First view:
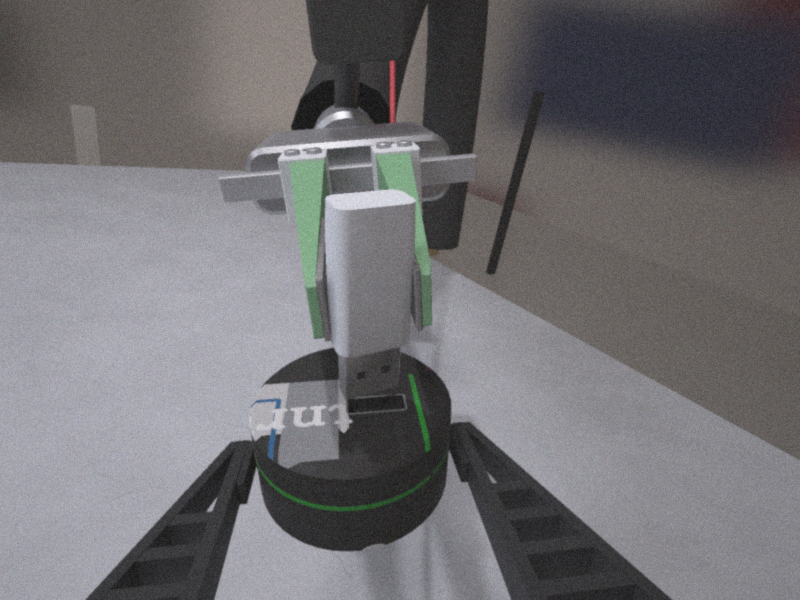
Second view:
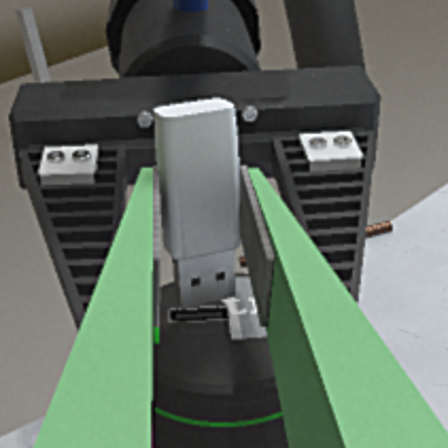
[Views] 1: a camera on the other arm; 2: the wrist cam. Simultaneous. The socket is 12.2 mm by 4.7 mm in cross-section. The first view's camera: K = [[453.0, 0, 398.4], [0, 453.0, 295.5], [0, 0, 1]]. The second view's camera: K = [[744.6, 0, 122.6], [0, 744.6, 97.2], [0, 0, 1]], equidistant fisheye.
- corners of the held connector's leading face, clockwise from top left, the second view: x=174, y=300, x=228, y=288, x=236, y=297, x=181, y=309
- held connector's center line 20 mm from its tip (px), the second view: x=200, y=210
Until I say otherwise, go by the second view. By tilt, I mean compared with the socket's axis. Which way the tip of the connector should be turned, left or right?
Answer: It should be turned to the left.
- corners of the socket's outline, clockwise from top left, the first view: x=347, y=399, x=402, y=395, x=405, y=409, x=348, y=413
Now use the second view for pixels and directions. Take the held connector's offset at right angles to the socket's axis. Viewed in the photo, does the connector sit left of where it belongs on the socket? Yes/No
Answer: No
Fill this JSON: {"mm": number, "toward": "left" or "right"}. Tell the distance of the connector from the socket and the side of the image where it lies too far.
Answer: {"mm": 1.4, "toward": "right"}
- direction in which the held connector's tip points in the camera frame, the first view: [-0.04, 0.87, 0.49]
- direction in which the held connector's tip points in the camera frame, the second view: [0.09, 0.97, 0.22]
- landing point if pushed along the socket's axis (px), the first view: x=369, y=402
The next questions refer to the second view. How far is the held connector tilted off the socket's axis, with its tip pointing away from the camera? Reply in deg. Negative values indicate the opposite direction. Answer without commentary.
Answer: -3
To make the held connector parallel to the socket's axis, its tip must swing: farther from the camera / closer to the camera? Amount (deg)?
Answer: 3° farther
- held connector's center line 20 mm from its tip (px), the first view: x=369, y=306
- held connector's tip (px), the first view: x=369, y=387
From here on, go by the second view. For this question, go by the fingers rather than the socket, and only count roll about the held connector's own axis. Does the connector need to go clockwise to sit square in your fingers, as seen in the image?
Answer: Yes
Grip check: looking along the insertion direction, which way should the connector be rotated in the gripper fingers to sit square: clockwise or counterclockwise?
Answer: Clockwise
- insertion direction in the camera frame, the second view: [0.07, 0.96, 0.28]
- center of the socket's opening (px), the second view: x=199, y=314
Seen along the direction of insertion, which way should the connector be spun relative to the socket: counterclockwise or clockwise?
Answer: It should be spun clockwise.
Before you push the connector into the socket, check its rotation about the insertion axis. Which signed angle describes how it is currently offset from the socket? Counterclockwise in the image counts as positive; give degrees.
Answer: +17°
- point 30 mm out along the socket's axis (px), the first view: x=373, y=276
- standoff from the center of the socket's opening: 4.2 mm
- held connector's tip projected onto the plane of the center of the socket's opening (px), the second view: x=205, y=315
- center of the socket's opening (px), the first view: x=376, y=404
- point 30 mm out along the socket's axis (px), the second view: x=195, y=184
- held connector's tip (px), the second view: x=205, y=298
